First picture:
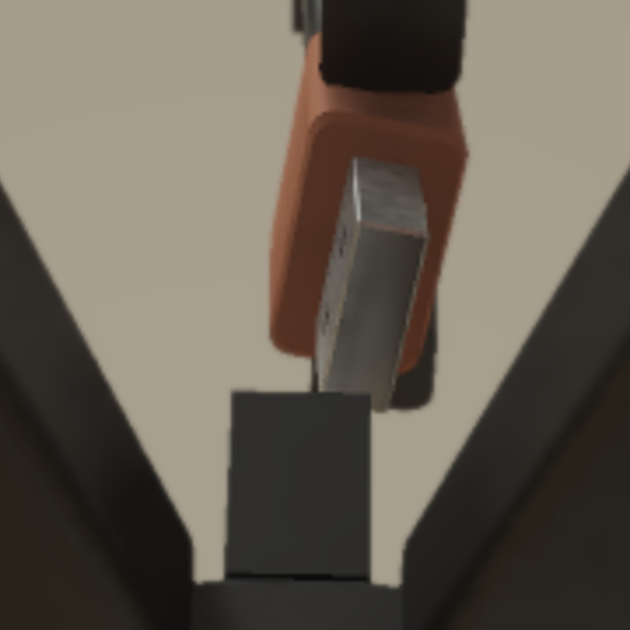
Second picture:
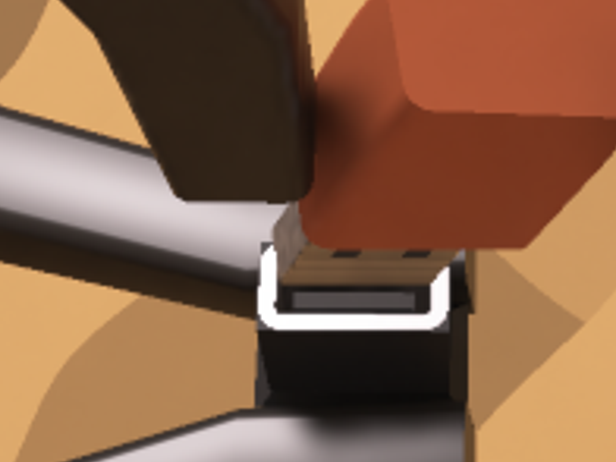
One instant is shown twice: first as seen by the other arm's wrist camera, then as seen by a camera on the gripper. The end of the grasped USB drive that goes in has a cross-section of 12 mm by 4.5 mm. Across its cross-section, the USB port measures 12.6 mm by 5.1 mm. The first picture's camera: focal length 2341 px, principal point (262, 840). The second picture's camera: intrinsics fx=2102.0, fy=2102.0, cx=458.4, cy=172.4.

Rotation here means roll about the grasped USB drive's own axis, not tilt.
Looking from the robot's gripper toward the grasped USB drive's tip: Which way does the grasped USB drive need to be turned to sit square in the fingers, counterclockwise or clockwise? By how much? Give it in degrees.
Clockwise, 10.3°
